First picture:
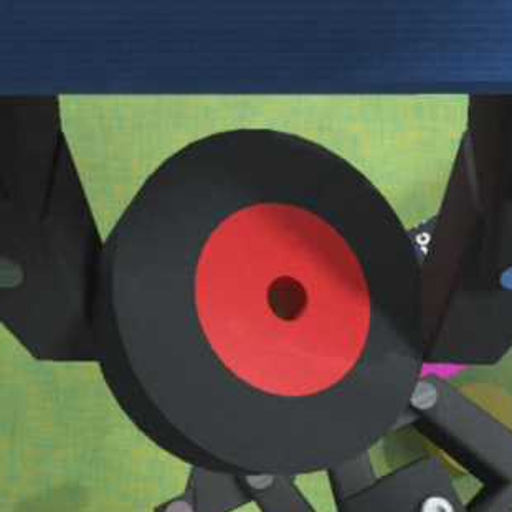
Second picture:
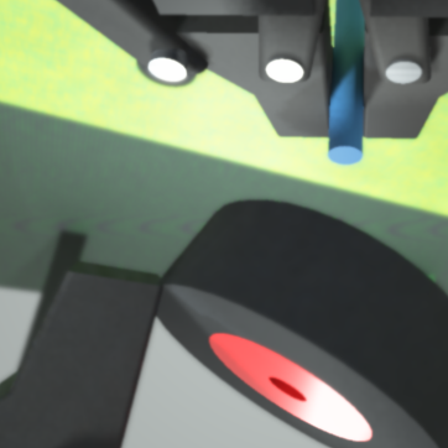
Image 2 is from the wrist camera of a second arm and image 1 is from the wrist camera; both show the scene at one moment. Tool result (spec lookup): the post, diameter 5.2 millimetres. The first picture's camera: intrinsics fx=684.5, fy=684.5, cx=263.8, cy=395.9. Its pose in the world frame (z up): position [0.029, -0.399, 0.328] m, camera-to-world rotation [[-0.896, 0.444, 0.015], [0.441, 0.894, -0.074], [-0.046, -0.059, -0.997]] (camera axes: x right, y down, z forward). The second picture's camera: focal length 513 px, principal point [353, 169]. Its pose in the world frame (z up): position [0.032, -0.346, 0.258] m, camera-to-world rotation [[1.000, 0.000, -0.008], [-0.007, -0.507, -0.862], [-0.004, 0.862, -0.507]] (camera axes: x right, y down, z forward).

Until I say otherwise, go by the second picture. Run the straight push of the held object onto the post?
Not yet. Tilt the held object's tail end 26 degrees to the right and 9 degrees further from the camera, pivoting on its leading end. Shift the held object 6 mm nearer to the camera. Then slide it straight on.
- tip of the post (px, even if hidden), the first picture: [263, 377]
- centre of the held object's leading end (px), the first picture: [242, 322]
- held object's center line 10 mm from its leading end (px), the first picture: [275, 304]
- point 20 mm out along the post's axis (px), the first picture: [258, 363]
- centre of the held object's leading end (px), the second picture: [338, 299]
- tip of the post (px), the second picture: [345, 156]
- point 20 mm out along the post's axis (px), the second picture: [340, 289]
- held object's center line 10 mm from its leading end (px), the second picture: [301, 364]
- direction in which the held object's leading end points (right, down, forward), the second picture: [0.45, -0.68, 0.58]
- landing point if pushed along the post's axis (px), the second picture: [342, 176]
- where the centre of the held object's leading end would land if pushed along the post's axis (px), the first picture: [250, 342]
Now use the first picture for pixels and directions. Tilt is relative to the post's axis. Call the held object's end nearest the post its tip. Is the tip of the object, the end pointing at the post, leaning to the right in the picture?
No
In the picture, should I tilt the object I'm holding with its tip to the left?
No
